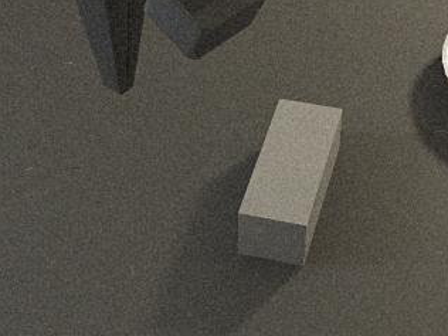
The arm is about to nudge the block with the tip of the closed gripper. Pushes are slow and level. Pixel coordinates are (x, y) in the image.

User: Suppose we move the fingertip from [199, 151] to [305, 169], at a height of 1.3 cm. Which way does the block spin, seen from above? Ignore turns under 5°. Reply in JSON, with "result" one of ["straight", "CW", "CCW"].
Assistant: {"result": "CW"}
